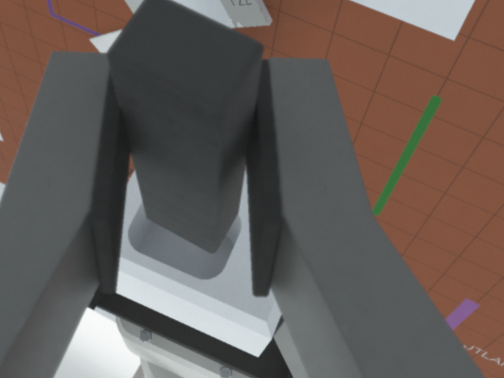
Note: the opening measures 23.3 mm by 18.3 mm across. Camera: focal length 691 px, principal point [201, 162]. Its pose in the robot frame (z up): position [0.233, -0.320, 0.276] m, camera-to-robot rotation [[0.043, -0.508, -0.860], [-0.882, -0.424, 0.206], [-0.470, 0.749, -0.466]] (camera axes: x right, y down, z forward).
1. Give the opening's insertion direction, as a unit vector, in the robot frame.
[-0.99, 0.05, -0.12]
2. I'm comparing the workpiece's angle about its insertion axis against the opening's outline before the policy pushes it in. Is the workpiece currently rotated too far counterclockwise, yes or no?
No.
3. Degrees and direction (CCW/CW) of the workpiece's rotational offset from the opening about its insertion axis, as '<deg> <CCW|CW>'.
6 CW
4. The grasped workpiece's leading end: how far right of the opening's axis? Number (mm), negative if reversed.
1.4
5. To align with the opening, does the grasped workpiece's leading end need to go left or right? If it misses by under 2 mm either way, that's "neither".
neither
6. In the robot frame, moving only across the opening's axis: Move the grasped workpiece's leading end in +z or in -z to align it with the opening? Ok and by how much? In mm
-z, 3.3 mm
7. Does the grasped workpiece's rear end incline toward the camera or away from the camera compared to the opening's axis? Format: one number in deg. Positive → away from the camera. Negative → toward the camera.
-1
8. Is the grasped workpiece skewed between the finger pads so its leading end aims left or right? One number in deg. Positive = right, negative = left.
2
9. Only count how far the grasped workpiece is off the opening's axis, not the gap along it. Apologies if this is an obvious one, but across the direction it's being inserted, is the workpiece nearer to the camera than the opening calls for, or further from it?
nearer
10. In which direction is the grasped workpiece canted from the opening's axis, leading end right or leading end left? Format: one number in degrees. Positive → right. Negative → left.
2
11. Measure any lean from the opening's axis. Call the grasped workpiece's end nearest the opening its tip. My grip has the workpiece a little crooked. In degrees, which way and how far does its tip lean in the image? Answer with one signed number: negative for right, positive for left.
-2°
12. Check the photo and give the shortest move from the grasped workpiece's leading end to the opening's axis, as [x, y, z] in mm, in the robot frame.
[0.5, 3.3, -3.3]
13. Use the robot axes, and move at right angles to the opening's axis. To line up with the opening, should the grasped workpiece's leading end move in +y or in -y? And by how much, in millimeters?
+y, 3.3 mm
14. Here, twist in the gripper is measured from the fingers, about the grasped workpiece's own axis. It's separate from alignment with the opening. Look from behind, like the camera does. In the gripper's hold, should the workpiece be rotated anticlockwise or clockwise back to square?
It should be rotated anticlockwise by 29 degrees.
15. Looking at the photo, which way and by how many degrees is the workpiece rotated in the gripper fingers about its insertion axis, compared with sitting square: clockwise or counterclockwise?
clockwise, 29°
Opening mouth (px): [185, 229]
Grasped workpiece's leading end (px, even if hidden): [192, 214]
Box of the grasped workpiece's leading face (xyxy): [150, 179, 234, 250]
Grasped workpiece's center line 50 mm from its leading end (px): [187, 90]
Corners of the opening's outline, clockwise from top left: [155, 174], [248, 214], [216, 286], [120, 244]
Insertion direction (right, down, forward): [-0.03, 0.40, 0.92]
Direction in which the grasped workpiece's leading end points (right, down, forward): [0.00, 0.38, 0.92]
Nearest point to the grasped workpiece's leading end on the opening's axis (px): [185, 192]
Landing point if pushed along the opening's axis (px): [190, 248]
